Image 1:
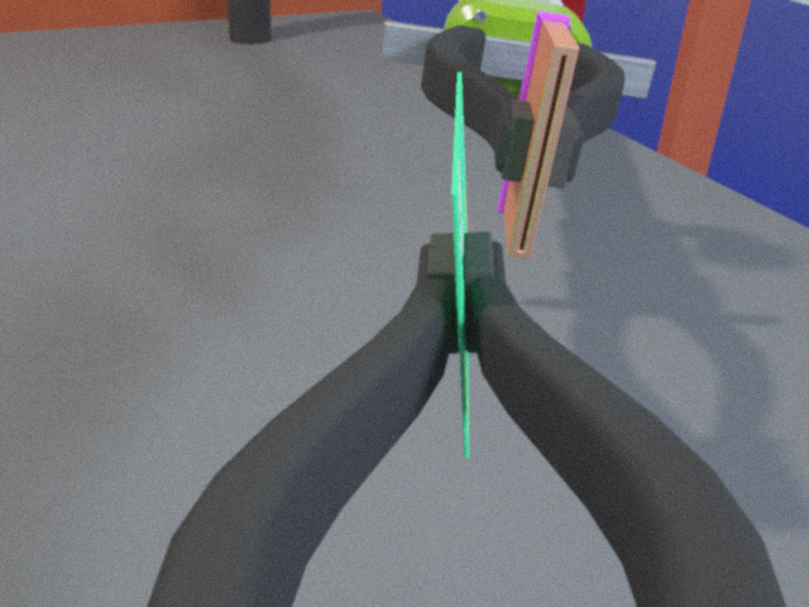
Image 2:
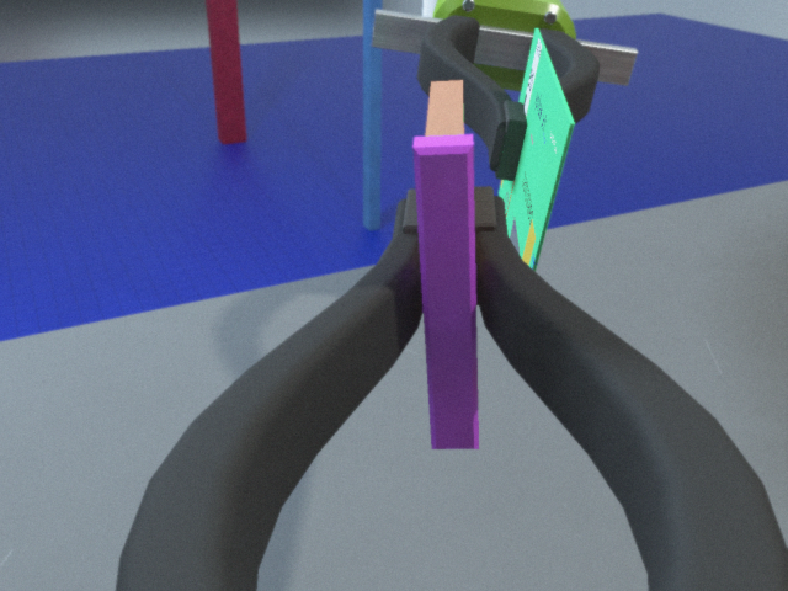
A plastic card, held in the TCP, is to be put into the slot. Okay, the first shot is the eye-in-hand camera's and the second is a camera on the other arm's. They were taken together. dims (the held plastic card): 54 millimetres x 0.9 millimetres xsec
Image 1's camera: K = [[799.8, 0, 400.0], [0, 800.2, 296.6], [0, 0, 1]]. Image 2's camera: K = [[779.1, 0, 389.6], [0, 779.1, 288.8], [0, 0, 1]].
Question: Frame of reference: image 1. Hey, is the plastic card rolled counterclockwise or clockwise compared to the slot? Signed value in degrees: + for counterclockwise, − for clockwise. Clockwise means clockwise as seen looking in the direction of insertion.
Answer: 12
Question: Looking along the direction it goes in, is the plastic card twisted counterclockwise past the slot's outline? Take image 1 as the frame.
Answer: Yes.
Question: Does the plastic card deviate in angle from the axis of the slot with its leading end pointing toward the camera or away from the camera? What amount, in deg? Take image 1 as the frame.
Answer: 0°
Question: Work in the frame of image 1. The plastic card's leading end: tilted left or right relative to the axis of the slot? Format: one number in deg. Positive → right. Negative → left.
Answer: 0
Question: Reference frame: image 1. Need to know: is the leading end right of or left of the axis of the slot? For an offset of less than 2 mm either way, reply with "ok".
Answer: Left
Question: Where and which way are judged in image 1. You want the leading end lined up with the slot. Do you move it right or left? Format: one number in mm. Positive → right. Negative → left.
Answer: 21.0
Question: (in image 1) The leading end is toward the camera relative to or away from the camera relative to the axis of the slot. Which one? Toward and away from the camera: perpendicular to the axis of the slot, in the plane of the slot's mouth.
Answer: Away
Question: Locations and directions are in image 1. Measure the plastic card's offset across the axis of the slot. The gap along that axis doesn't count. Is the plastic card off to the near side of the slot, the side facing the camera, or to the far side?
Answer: far
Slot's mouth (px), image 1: (541, 159)
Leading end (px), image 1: (463, 173)
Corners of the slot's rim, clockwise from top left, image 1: (561, 59), (566, 60), (524, 248), (519, 247)
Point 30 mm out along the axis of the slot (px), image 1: (551, 200)
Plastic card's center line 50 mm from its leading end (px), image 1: (462, 251)
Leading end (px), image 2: (542, 239)
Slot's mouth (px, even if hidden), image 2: (451, 214)
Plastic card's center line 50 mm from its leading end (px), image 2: (525, 156)
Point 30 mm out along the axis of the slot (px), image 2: (452, 163)
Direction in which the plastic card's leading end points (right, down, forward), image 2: [-0.08, 0.51, -0.85]
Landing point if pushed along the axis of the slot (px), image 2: (542, 239)
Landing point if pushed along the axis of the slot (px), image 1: (463, 173)
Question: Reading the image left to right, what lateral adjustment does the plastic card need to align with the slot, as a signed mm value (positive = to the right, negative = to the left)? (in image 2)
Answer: -19.2 mm
